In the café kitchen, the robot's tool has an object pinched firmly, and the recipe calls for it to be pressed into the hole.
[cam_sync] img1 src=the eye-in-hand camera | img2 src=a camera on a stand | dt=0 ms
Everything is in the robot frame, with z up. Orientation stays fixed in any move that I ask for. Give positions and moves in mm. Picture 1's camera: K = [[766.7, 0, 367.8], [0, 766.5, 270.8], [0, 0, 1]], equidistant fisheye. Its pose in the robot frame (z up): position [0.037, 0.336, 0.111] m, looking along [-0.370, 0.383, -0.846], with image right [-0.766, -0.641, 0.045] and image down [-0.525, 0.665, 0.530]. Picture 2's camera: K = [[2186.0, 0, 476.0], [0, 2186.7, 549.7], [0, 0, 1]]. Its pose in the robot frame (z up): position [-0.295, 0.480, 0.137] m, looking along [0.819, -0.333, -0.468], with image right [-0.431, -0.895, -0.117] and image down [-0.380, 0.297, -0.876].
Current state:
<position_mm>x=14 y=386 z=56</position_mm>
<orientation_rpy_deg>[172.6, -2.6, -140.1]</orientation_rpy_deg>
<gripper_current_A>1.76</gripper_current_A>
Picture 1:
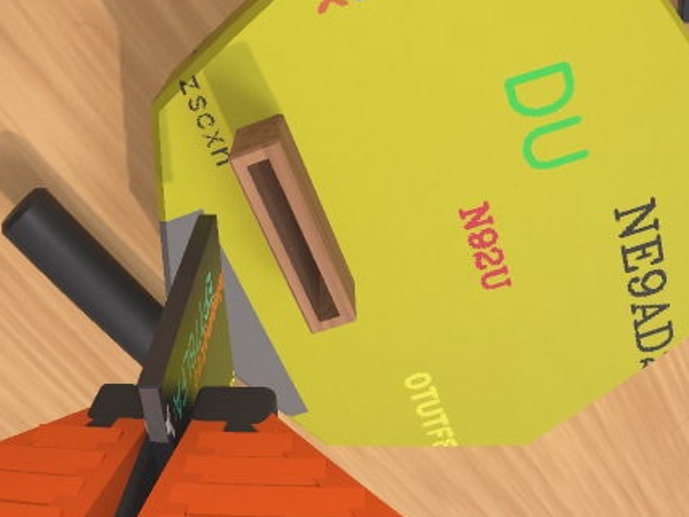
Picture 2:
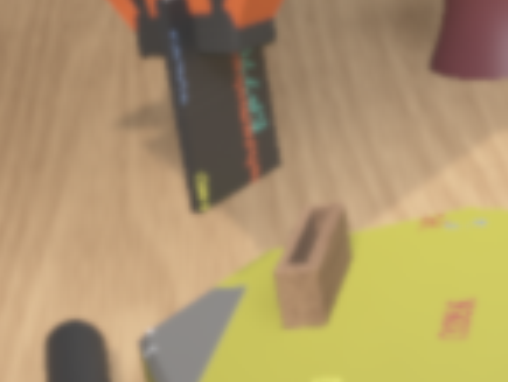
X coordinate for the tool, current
14

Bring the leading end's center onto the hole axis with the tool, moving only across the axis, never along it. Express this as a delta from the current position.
x=-5 y=-8 z=0
